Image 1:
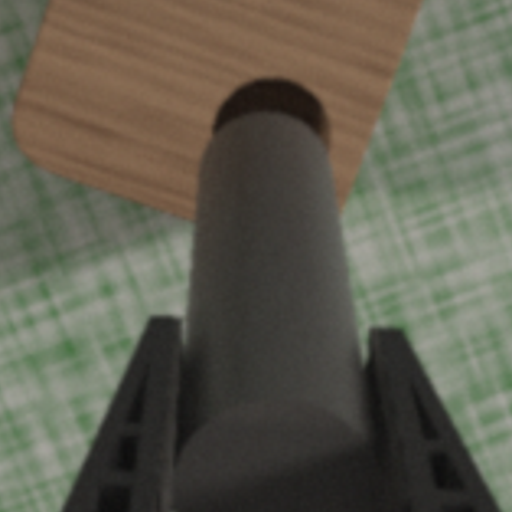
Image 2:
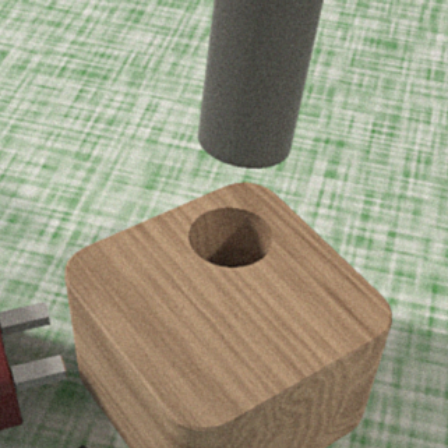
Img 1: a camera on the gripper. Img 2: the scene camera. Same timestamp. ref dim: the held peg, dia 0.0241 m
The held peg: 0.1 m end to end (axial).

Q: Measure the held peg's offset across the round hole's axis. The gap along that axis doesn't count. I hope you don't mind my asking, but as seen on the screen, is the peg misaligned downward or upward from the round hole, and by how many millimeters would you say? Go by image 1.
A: Upward, 0.9 mm

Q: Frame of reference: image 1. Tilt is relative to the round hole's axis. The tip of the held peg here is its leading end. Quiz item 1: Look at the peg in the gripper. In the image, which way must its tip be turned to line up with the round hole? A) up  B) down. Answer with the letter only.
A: B

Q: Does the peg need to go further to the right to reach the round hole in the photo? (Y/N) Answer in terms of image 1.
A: Y

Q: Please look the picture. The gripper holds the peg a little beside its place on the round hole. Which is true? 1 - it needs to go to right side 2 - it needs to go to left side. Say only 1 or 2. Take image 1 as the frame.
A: 1

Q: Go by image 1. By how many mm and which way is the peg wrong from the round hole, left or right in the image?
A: 2.7 mm left
